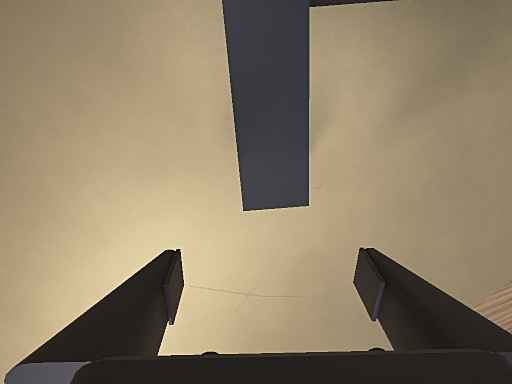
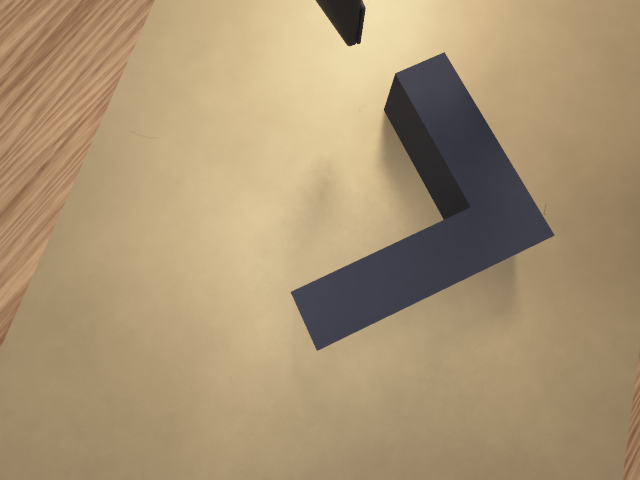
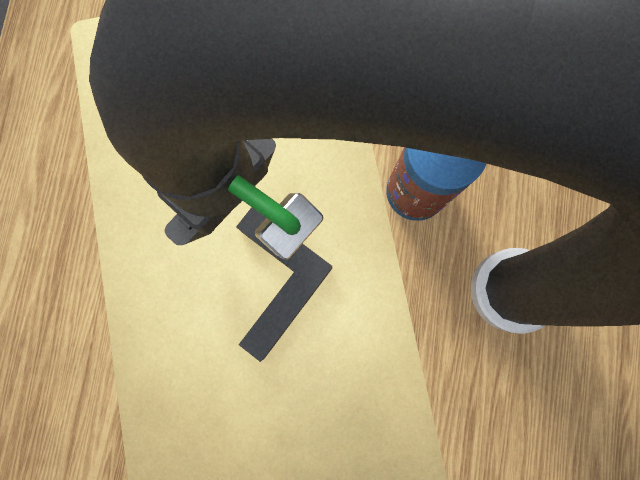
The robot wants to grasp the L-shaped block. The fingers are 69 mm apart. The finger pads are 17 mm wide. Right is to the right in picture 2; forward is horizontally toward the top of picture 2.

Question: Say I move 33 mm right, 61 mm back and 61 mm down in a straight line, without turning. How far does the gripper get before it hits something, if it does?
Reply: About 79 mm
